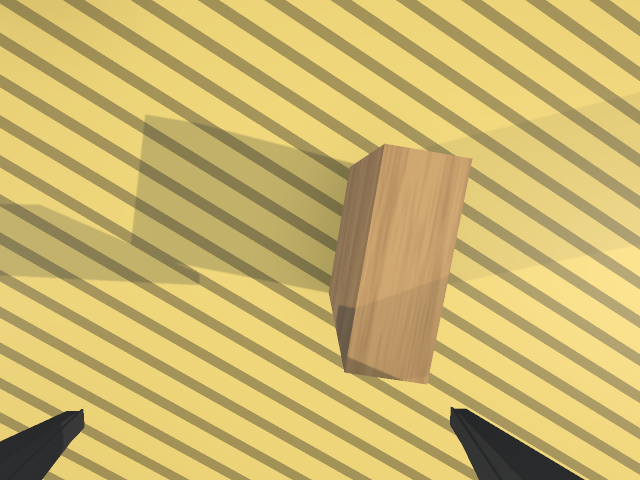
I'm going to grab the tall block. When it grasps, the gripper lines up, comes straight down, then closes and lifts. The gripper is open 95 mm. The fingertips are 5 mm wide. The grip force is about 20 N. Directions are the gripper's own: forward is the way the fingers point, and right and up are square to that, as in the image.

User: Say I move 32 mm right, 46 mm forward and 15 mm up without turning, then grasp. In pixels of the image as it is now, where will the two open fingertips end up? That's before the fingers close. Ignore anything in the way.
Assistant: (240, 310) and (494, 310)

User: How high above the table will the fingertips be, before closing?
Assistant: 41 mm

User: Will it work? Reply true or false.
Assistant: true
